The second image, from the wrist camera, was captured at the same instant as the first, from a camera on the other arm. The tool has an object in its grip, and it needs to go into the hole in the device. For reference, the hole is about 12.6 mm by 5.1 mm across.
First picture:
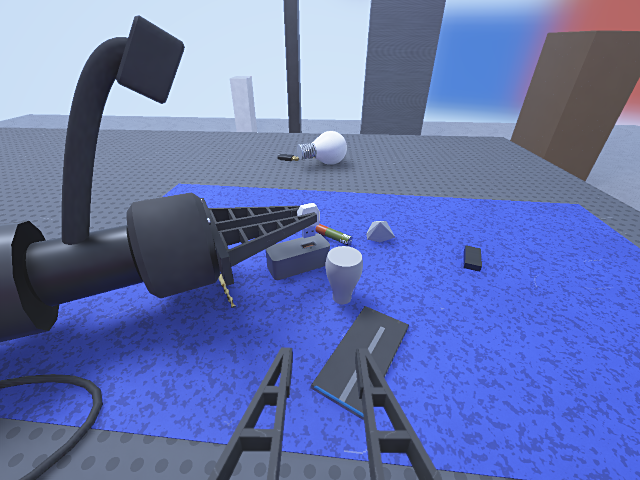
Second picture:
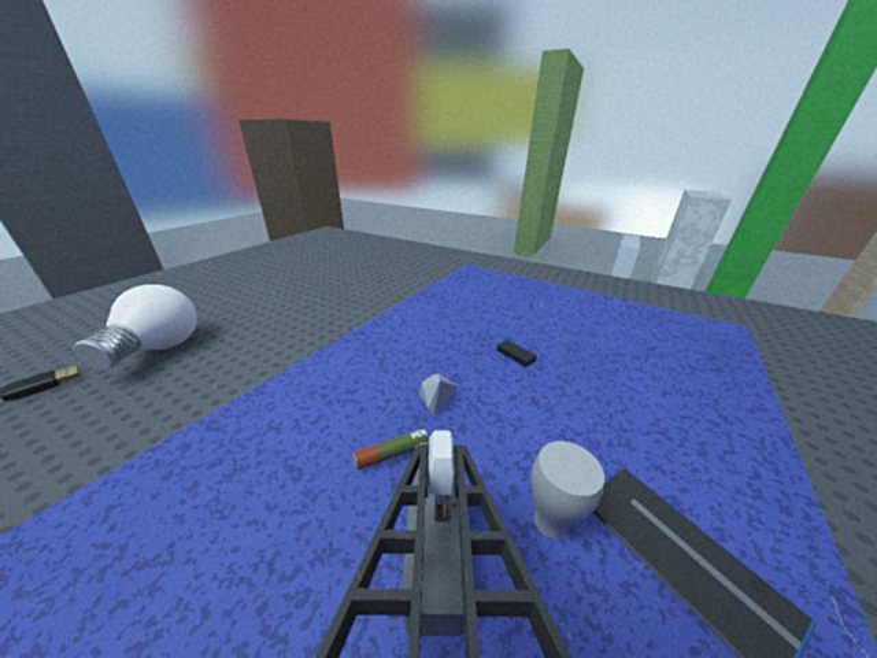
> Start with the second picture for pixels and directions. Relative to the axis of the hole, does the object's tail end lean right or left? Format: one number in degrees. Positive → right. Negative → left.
0
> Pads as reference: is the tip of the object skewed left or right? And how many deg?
0°
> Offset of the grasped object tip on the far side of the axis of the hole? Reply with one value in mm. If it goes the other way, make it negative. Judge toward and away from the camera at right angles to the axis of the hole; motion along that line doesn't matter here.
+0.9
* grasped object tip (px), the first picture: (308, 235)
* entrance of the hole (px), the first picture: (308, 245)
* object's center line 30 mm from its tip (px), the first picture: (308, 207)
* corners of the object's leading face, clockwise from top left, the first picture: (301, 236), (313, 233), (315, 235), (303, 238)
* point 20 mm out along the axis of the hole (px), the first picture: (308, 226)
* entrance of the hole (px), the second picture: (442, 505)
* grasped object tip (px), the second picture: (440, 491)
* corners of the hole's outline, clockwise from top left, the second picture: (437, 492), (447, 492), (448, 519), (437, 519)
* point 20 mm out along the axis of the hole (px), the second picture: (443, 478)
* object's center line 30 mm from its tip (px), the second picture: (441, 446)
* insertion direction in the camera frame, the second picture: [-0.02, 0.85, 0.52]
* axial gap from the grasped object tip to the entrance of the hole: 9.4 mm
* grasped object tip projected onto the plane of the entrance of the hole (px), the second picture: (439, 503)
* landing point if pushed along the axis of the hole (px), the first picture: (308, 244)
